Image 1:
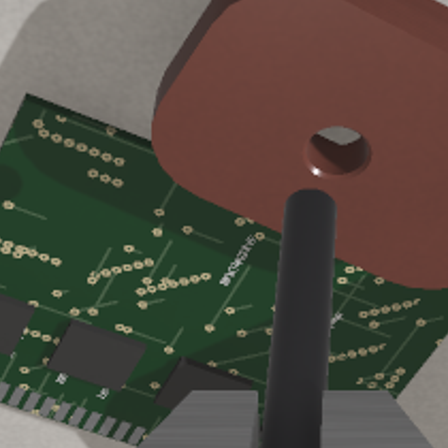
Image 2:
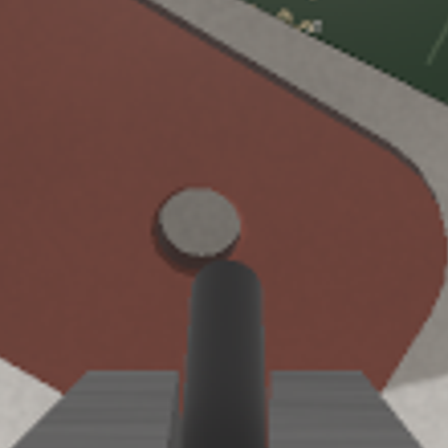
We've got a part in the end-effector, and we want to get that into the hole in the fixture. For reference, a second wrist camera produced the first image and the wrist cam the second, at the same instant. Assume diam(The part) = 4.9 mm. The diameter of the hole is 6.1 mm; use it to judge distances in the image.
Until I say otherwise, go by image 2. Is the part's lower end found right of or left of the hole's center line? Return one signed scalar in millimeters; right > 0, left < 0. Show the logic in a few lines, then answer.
Leading end at (226, 294), hole at (198, 230)
Gap along the axis ≈ 10.8 mm
Pushed straight in, it lands at (231, 258)
Its miss has a component of 32.4 px right
Scale that way ≈ 13.66 px/mm
Offset = 32.4 / 13.66 = 2.4 mm
So: 2.4

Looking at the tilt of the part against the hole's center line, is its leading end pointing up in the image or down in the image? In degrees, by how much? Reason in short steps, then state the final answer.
Leading end at (226, 294)
20 mm back along its center line: (224, 397)
If it were straight, that would be at (216, 375)
The difference has a component of 22.5 px down in the image
At about 16.33 px/mm, that's 22.5 / 16.33 = 1.4 mm
Its back end leans asin(1.4 / 20) = 4° that way, so its leading end points up in the image
So: up, 4 degrees

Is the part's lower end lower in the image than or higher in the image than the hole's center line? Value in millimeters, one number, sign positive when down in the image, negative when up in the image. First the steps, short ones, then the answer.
Leading end at (226, 294), hole at (198, 230)
Gap along the axis ≈ 10.8 mm
Pushed straight in, it lands at (231, 258)
Its miss has a component of 27.9 px down in the image
Scale that way ≈ 13.36 px/mm
Offset = 27.9 / 13.36 = 2.1 mm
So: 2.1

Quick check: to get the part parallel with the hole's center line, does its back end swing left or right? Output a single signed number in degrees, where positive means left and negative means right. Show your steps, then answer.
Leading end at (226, 294)
20 mm back along its center line: (224, 397)
If it were straight, that would be at (216, 375)
The difference has a component of 8.4 px right
At about 16.87 px/mm, that's 8.4 / 16.87 = 0.5 mm
Its back end leans asin(0.5 / 20) = 1° that way, so its leading end points left
So: 1

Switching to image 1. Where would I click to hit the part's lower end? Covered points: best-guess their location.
(310, 209)

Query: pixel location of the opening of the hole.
(337, 153)

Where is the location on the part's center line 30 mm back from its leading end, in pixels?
(292, 444)

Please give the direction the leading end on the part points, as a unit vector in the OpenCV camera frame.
[0.03, -0.60, 0.80]

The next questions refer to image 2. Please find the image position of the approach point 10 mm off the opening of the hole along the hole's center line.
(192, 261)

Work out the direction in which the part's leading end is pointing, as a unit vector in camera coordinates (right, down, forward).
[-0.03, -0.22, 0.97]

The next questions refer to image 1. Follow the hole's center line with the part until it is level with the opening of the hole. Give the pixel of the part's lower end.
(312, 137)

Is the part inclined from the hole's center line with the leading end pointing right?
yes

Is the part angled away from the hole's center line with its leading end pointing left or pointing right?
right
